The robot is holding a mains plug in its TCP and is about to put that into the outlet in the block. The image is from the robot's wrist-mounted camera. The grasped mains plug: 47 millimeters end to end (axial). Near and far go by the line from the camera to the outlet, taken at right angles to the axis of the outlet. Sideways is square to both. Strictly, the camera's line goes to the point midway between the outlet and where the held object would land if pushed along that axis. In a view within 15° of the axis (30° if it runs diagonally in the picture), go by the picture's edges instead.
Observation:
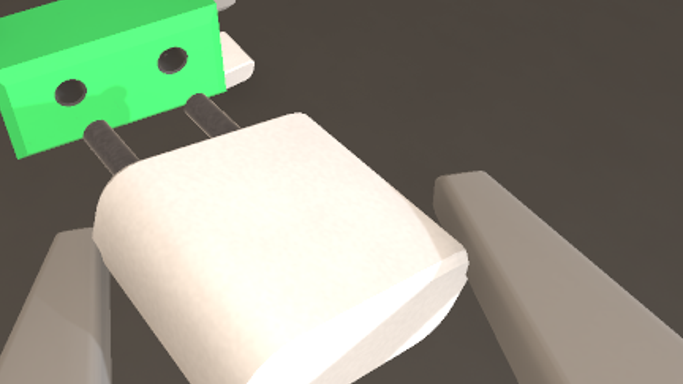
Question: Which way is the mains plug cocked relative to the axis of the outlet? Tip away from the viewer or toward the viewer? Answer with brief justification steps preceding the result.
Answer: If it were straight, the mains plug would be seen about 41° from end-on
It's seen about 52° from end-on
Its back end leans 52 - 41 = 11° away from the viewer, so its tip points toward the viewer
Answer: Toward

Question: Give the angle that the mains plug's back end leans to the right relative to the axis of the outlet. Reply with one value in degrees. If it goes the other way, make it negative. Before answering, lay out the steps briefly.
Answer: Tip at (145, 115)
30 mm back along its center line: (268, 245)
If it were straight, that would be at (217, 252)
The difference has a component of 50.4 px to the right
At about 7.74 px/mm, that's 50.4 / 7.74 = 6.5 mm
Its back end leans asin(6.5 / 30) = 13° that way, so its tip points to the left
Answer: 13

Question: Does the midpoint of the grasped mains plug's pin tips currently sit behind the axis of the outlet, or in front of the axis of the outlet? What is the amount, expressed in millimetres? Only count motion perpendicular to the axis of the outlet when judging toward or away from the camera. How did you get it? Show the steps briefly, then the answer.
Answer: Tip at (145, 115), outlet at (122, 76)
Gap along the axis ≈ 15.0 mm
Pushed straight in, it lands at (120, 65)
Its miss has a component of 10.7 px toward the viewer
Scale that way ≈ 4.57 px/mm
Offset = 10.7 / 4.57 = 2.3 mm
Answer: In front, 2.3 mm

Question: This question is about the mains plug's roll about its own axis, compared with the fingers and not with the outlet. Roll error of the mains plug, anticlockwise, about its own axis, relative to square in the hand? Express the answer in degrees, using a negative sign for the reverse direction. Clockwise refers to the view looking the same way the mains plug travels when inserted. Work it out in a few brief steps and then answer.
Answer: Across its tip, its midline runs from (81, 132) to (203, 99)
Square in the fingers, that would run from (83, 152) to (204, 80)
So it's rolled about 20° clockwise
Answer: -20

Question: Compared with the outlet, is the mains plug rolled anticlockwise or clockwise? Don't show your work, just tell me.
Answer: Clockwise

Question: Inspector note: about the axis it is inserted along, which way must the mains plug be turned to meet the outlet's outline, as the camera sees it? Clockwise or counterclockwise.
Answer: counterclockwise
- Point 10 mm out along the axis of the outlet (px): (138, 109)
